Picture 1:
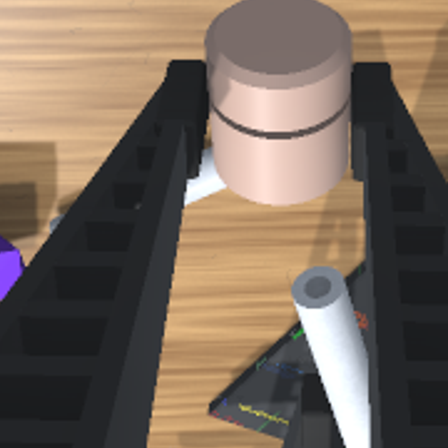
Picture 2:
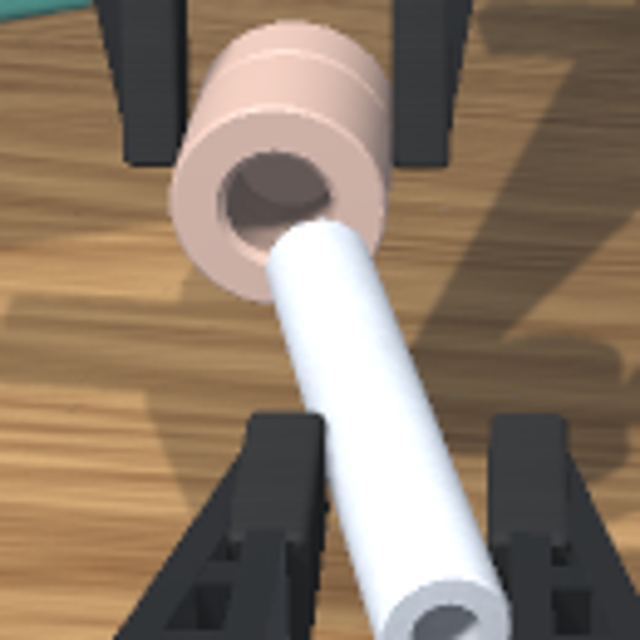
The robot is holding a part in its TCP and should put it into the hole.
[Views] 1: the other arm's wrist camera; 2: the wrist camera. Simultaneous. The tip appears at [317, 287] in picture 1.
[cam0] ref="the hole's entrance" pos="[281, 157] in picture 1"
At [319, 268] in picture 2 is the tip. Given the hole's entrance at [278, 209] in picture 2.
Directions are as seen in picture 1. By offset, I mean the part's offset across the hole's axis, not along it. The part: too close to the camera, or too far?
Too close
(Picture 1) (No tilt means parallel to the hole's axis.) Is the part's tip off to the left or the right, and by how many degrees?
The left, 12°
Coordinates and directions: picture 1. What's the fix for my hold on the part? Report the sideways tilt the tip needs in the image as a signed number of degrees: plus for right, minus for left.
12°
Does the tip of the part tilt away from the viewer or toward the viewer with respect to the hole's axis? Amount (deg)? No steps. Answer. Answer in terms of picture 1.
1° away
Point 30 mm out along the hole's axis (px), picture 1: [284, 284]
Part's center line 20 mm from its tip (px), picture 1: [342, 360]
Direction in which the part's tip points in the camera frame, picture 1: [-0.21, -0.71, -0.67]
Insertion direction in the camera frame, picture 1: [0.00, -0.72, -0.70]
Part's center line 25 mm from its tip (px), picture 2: [367, 407]
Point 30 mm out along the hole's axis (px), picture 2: [247, 358]
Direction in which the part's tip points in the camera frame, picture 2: [-0.20, -0.49, 0.85]
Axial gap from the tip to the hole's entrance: 24 mm
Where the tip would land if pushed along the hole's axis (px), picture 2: [337, 156]
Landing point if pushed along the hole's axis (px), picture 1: [318, 183]
